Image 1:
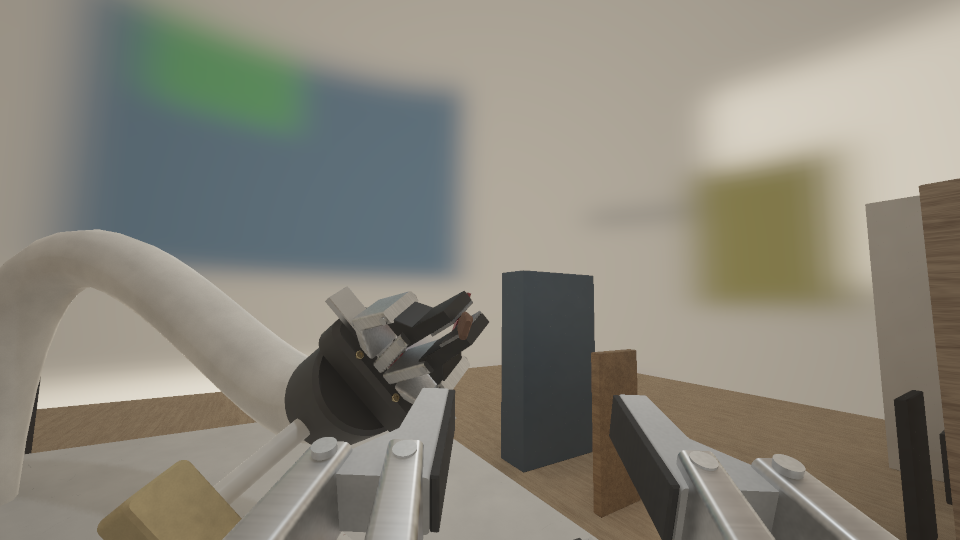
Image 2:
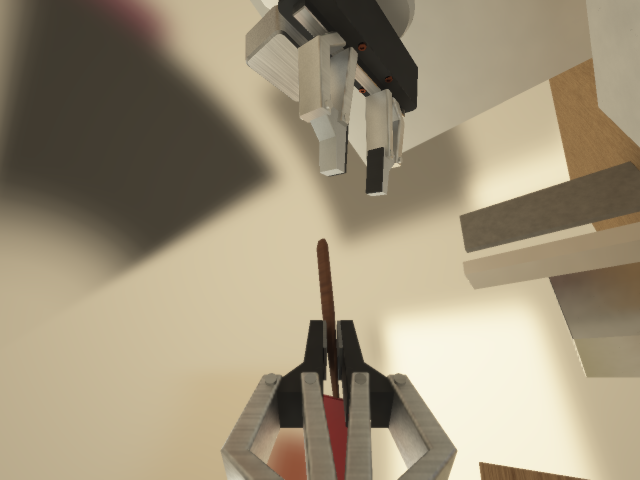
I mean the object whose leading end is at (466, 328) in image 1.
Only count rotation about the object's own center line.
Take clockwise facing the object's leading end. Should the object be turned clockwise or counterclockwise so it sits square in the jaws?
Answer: clockwise

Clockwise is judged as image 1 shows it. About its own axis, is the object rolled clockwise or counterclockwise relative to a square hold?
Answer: counterclockwise

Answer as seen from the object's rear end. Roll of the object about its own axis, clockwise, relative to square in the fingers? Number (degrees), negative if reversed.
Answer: 32

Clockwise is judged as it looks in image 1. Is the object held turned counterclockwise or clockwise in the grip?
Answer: counterclockwise
